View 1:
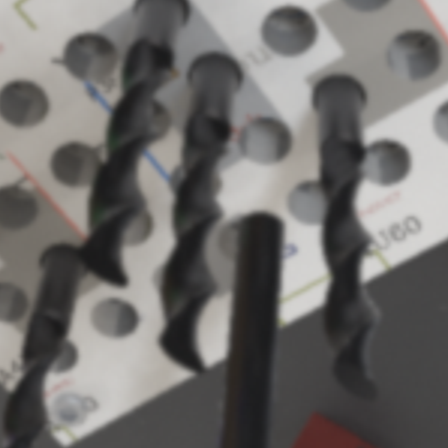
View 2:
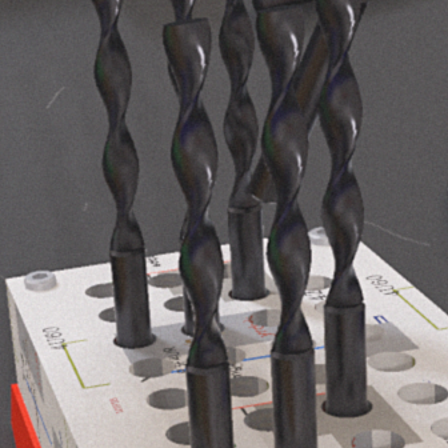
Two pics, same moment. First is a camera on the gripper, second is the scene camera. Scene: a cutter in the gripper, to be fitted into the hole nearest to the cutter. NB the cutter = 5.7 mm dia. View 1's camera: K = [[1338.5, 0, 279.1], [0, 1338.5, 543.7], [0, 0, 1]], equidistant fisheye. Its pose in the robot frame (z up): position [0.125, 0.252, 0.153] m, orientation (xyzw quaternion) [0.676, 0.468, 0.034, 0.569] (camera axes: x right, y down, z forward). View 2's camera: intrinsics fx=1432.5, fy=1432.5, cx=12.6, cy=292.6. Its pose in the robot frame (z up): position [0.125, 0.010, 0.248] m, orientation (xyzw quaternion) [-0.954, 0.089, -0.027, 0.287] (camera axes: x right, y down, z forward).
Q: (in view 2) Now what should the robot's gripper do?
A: Tilt the cutter's rear end 23 deg left and 11 deg farther from the camera, pivoting on its leading end. Then guide it straight in.
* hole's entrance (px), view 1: (265, 141)
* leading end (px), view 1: (262, 221)
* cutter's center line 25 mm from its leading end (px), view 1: (247, 414)
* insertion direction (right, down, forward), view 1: [0.01, -0.70, 0.71]
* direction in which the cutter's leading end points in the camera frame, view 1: [0.06, -0.93, 0.35]
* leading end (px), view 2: (263, 195)
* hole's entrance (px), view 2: (270, 317)
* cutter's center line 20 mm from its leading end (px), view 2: (311, 83)
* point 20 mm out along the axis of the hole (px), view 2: (264, 200)
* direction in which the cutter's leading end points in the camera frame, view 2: [-0.26, 0.79, 0.56]
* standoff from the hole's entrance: 20.7 mm
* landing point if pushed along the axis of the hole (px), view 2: (268, 317)
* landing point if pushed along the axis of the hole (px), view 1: (265, 139)

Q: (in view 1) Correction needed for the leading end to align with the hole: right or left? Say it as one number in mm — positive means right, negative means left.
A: 0.0
